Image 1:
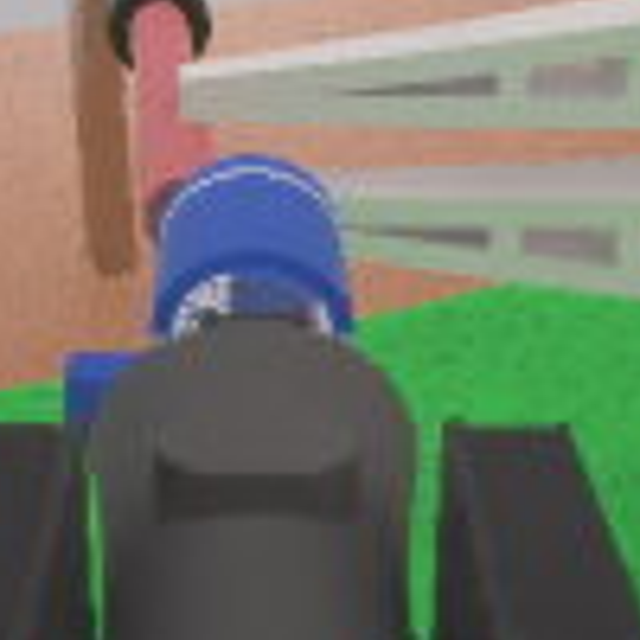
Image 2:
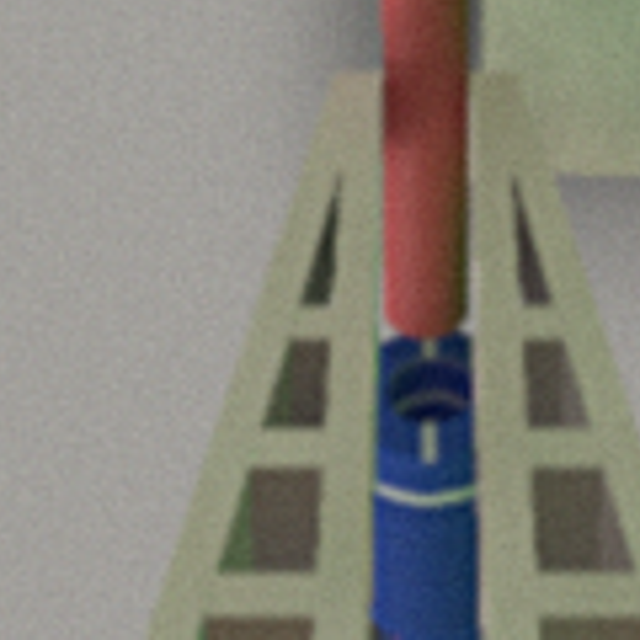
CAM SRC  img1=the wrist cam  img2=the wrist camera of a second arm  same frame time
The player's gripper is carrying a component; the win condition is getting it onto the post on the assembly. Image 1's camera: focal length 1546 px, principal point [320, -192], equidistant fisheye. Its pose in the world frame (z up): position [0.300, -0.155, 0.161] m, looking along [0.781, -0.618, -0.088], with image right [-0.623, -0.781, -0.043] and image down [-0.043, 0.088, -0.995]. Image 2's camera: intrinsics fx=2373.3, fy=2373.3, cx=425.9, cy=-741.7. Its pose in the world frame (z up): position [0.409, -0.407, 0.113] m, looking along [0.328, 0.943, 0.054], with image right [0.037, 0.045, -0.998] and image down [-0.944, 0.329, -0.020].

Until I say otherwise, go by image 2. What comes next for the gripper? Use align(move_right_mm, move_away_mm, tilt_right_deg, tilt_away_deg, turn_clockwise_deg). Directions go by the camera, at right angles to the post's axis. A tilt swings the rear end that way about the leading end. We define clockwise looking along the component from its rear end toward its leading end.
align(-0.3, 4.6, -3, -5, 0)
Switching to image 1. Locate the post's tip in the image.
[185, 217]
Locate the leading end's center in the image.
[250, 235]
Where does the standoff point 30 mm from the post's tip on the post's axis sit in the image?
[212, 398]
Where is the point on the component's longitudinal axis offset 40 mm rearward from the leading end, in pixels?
[256, 556]
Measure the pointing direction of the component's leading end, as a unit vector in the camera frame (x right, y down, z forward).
[-0.05, -0.15, 0.99]
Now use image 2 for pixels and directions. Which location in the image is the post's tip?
[426, 310]
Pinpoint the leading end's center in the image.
[430, 389]
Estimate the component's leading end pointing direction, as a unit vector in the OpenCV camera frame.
[-0.06, -0.96, -0.29]
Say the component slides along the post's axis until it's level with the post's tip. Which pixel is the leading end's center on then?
[430, 350]
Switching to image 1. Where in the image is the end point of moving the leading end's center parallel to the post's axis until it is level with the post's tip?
[246, 220]
